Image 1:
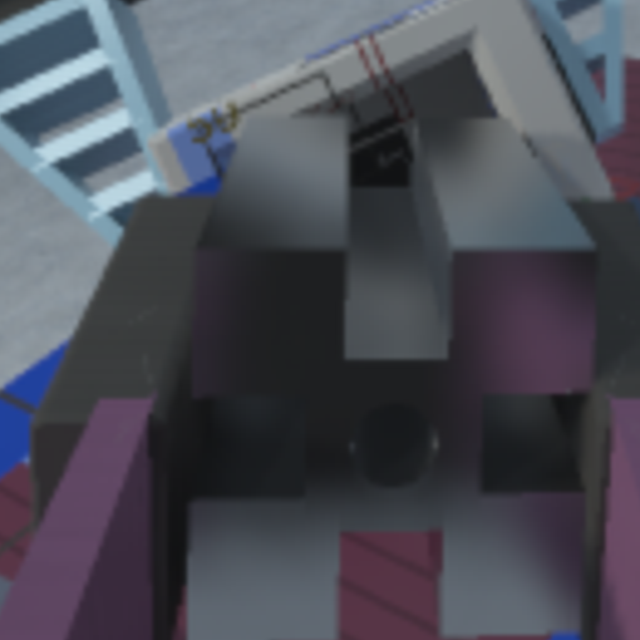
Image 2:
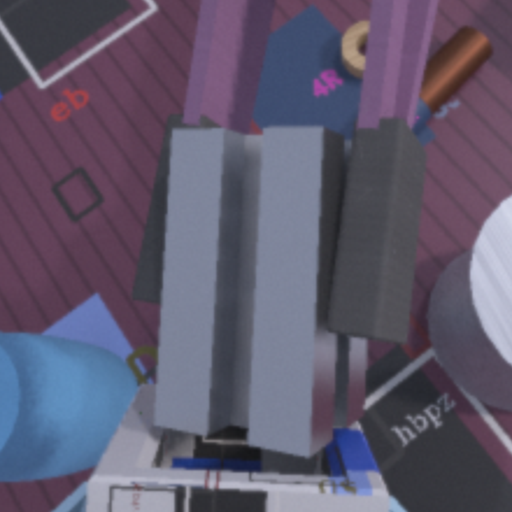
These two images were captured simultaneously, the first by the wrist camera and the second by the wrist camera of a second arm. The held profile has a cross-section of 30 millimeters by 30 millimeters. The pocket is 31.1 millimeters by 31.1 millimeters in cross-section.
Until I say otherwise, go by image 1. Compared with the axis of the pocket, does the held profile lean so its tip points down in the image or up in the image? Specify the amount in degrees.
4° up
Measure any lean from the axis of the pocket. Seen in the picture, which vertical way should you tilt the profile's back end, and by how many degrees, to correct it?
Up, 4°
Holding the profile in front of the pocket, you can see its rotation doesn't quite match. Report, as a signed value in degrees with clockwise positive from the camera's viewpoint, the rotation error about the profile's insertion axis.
+26 degrees
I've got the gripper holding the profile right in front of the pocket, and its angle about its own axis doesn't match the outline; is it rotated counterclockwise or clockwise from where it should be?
It's rotated 26° clockwise from where it should be.
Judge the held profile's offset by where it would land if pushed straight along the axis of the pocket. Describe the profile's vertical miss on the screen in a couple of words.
Too far down
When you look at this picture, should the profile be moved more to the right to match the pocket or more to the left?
right
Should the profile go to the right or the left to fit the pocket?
It should go to the right.
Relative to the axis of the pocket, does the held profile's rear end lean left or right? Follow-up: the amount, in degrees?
2° right
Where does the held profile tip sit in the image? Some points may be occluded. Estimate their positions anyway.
[376, 244]
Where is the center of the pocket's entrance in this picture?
[405, 223]
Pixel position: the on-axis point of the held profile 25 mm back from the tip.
[382, 316]
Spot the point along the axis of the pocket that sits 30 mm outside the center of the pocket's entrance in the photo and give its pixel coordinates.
[411, 286]
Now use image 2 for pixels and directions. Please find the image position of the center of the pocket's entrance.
[243, 431]
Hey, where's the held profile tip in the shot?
[264, 419]
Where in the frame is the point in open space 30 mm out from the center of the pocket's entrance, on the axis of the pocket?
[251, 273]
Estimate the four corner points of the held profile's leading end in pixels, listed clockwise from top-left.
[154, 425], [232, 391], [364, 414], [309, 457]
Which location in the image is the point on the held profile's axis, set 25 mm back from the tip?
[271, 286]
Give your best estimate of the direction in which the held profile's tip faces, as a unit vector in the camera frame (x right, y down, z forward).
[-0.05, 0.99, -0.09]
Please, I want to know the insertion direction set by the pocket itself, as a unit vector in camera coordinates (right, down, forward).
[-0.05, 1.00, -0.02]
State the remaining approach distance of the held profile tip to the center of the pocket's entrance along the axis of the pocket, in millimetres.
2.4 mm
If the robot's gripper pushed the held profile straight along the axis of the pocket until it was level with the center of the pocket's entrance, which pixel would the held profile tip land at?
[264, 432]
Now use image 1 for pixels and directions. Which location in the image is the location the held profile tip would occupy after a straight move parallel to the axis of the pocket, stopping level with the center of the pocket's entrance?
[376, 239]
